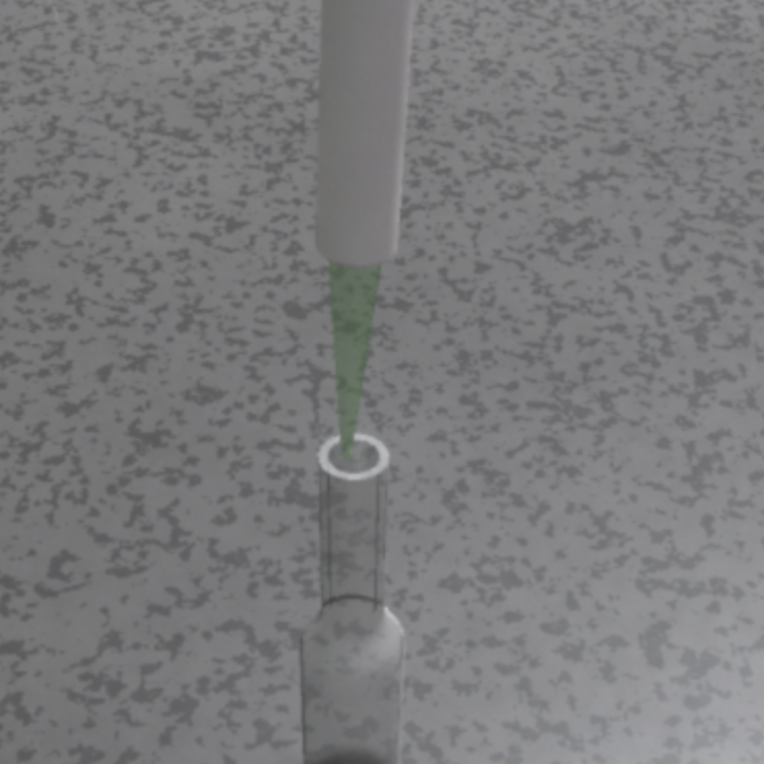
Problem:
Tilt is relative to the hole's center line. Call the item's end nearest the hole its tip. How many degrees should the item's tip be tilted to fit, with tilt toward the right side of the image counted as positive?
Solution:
2°
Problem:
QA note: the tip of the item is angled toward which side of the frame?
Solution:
Left
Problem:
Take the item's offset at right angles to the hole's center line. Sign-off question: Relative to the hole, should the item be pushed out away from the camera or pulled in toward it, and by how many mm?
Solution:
Out away from the camera, 4.4 mm
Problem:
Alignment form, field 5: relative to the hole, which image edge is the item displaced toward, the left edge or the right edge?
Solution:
Left edge
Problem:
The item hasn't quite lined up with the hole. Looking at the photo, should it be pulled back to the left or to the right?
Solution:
It should be pulled back to the right.
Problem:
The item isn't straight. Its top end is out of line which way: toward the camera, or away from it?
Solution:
away
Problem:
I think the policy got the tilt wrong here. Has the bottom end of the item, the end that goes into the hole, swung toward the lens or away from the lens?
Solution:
toward
